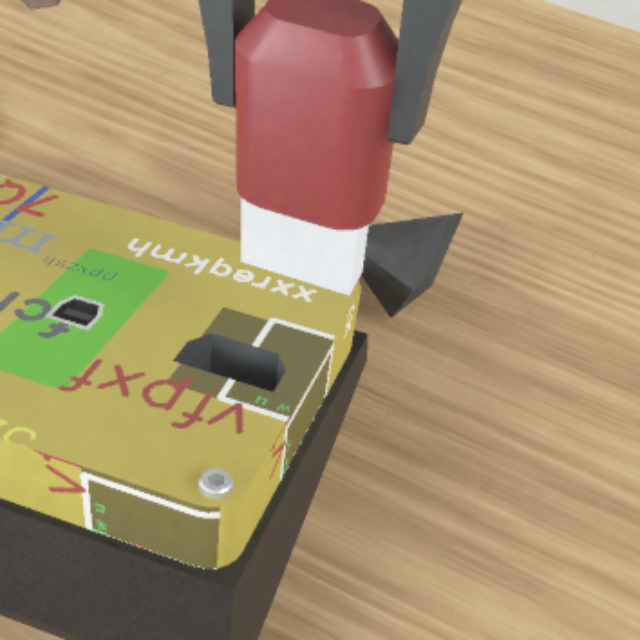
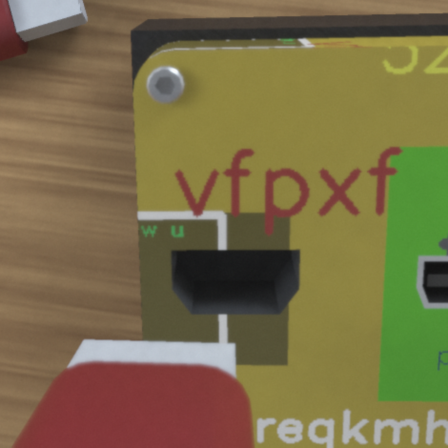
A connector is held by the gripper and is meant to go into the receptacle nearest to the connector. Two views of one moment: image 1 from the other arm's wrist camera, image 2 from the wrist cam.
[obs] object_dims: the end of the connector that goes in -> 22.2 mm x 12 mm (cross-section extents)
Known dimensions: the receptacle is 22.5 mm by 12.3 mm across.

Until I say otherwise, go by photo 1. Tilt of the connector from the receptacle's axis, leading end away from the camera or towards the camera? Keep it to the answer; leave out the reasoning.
Away
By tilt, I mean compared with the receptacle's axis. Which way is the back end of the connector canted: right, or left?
It's canted left.
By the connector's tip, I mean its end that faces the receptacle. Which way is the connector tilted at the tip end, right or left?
Right
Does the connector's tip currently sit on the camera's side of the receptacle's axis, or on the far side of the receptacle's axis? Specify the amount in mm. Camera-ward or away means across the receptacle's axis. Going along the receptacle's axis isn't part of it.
Far side, 1.0 mm
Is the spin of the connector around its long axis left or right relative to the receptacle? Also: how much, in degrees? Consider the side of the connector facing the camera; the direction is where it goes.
Left, 1°
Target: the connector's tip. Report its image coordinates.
(306,260)
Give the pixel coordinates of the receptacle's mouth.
(234,359)
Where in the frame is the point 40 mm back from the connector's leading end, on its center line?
(319,68)
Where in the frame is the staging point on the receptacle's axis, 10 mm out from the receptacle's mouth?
(236,321)
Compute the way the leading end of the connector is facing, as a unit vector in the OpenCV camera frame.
[-0.06, 0.61, 0.79]
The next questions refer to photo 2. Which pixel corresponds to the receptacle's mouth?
(235,282)
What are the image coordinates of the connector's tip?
(158,380)
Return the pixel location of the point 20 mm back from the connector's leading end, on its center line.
(144,439)
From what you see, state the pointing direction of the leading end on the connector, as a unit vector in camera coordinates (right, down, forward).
[0.06, -0.12, 0.99]
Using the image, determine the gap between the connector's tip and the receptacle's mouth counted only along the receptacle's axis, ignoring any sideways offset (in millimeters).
25.4 mm
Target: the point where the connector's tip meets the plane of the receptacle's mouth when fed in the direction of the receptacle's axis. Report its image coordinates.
(169,308)
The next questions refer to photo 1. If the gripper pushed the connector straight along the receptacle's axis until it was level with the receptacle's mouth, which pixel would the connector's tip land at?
(294,361)
